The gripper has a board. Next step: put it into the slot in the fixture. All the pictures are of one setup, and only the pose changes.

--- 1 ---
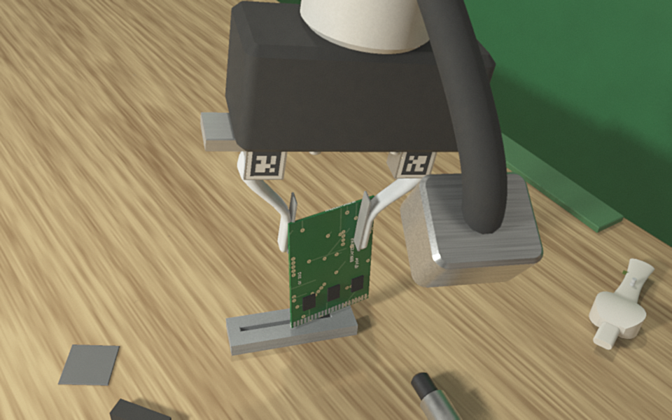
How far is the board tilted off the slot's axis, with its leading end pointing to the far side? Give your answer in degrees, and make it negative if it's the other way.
-1.7

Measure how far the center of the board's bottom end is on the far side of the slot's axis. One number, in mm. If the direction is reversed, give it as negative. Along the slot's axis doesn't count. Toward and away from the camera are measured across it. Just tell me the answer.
6

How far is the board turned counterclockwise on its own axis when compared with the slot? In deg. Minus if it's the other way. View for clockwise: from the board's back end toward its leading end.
14.7

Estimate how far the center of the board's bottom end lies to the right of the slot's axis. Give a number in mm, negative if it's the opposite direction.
23

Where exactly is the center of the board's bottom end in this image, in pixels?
(330, 312)

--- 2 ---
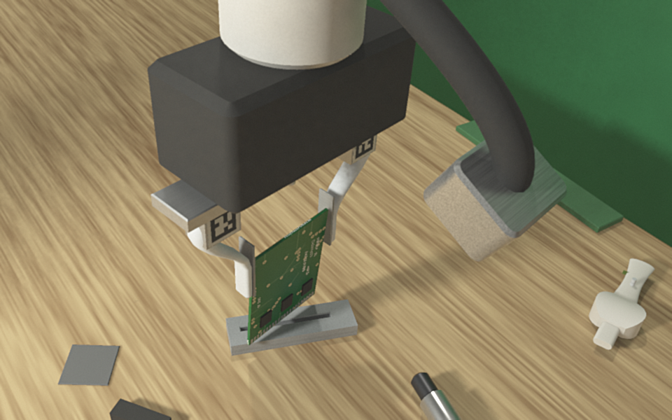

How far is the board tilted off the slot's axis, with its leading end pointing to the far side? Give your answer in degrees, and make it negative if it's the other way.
9.4

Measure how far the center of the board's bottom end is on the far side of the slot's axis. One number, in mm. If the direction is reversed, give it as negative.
-1

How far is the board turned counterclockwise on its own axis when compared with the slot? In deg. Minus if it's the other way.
32.4

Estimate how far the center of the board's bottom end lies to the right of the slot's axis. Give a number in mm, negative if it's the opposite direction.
-2

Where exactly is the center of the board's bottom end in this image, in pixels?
(282, 318)

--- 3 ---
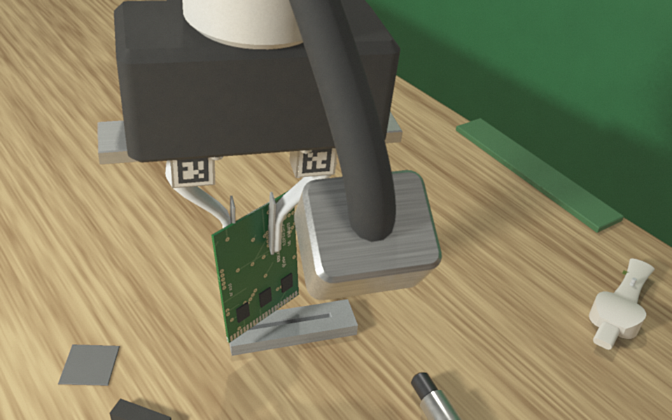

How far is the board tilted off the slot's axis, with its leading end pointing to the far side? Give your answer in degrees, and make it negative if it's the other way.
-1.1

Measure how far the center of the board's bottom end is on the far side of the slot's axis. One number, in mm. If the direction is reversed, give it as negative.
-6

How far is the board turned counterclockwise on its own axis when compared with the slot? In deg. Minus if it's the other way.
30.5

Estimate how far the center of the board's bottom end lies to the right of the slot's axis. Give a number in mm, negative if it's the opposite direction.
-11

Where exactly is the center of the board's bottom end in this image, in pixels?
(264, 317)

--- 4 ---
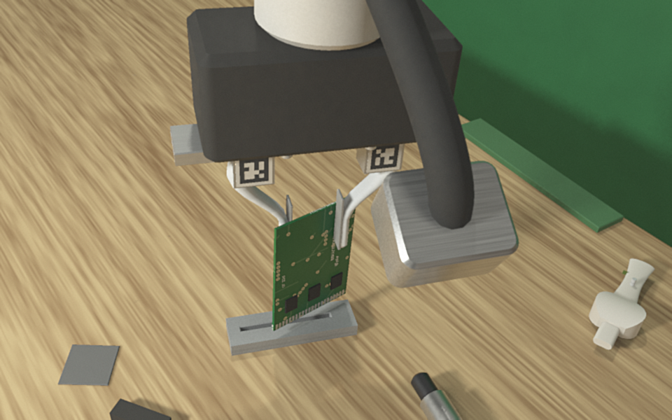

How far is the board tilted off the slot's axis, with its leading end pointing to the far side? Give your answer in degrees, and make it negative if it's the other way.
0.9

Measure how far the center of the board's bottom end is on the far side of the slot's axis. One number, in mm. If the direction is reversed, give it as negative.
3

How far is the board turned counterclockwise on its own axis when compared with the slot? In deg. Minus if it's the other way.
23.1

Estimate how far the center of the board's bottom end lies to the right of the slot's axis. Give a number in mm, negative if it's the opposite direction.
12

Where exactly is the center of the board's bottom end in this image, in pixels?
(310, 311)
